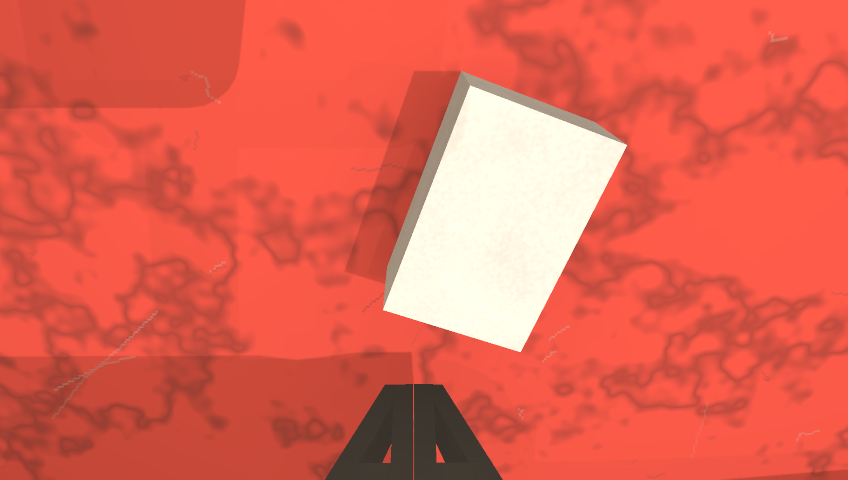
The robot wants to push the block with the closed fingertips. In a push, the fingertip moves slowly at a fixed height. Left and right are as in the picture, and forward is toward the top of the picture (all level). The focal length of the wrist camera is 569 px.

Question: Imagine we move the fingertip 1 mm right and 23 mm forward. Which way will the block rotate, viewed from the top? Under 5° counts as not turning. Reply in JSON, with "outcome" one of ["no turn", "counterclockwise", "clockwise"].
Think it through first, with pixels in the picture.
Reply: The push goes from [413, 400] to [418, 289].
In the picture, it goes mostly up.
The center of mass is at [491, 213]. Projected to the push's height, it's at [493, 221].
The push's line passes left of the center of mass.
Pushing up, left of the center of mass, turns it clockwise.
Answer: {"outcome": "clockwise"}
